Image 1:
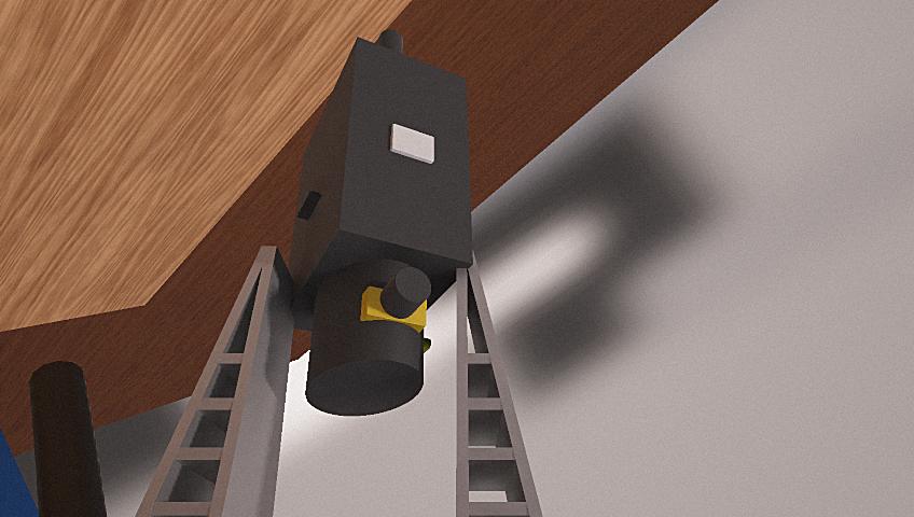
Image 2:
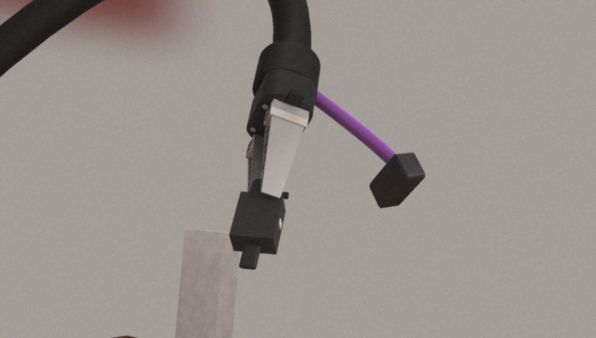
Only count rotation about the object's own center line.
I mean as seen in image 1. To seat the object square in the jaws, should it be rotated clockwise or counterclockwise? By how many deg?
counterclockwise, 27°
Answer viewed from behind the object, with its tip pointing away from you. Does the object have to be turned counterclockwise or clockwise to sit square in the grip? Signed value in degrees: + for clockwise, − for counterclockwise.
-27
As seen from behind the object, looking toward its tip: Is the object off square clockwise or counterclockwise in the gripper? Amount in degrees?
clockwise, 27°
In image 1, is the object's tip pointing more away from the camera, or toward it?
away
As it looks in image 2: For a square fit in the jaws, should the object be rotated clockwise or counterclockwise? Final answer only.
clockwise
